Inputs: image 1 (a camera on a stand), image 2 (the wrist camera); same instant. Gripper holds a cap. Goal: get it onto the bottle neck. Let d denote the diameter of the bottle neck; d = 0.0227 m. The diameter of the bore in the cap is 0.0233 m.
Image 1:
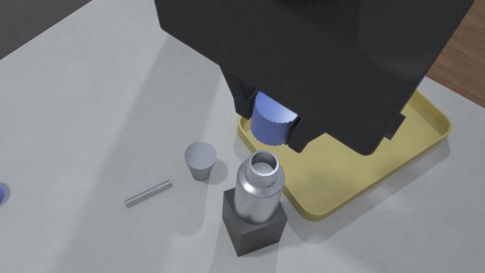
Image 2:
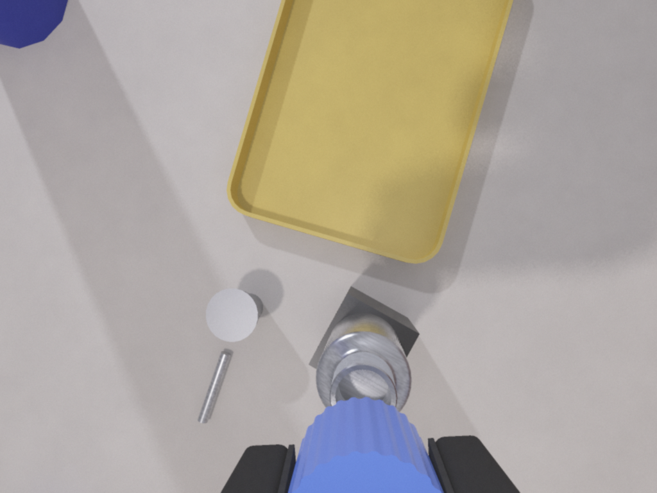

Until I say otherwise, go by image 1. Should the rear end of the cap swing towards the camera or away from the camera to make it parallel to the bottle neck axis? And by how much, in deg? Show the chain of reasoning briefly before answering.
Leading end at [271, 127]
20 mm back along its center line: [277, 109]
If it were straight, that would be at [275, 108]
The difference has a component of 0.2 px towards the camera
At about 1.3 px/mm, that's 0.2 / 1.3 = 0.2 mm
Its rear end leans asin(0.2 / 20) = 1° that way, so its leading end points away from the camera
Final answer: 1 deg away
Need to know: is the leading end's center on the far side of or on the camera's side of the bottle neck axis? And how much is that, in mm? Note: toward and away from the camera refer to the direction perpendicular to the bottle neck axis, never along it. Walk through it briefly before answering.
Image 1: leading end at [271, 127], bottle neck at [264, 162]
Image 2: leading end at [362, 461], bottle neck at [363, 397]
Let g be the gap along the axis, d the offset away from image 1's camera, and s the offset to the right in image 1
s ≈ 0.4 mm
In image 1 it looks 23.3 mm out along the axis: 0.52 g + 0.86 d = 23.3
In image 2 it looks 13.3 mm out along the axis: 0.33 g - 0.83 d - 0.45 s = 13.3
Solving: g = 43.2 mm, d = 0.9 mm
Final answer: 0.9 mm to the far side
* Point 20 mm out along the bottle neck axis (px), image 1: [267, 147]
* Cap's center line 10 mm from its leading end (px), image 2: [363, 486]
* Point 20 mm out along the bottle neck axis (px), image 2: [362, 422]
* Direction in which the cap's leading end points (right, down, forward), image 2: [0.04, 0.04, 1.00]
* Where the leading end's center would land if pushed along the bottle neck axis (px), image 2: [362, 394]
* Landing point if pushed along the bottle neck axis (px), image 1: [264, 161]
